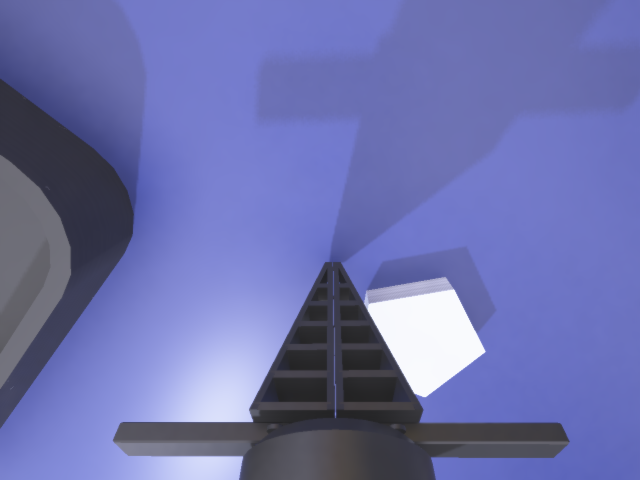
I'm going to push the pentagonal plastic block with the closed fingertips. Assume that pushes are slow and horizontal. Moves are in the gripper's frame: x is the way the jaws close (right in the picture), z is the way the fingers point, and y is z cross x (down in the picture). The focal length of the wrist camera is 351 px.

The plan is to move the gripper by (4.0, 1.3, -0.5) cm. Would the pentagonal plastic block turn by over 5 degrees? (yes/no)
yes
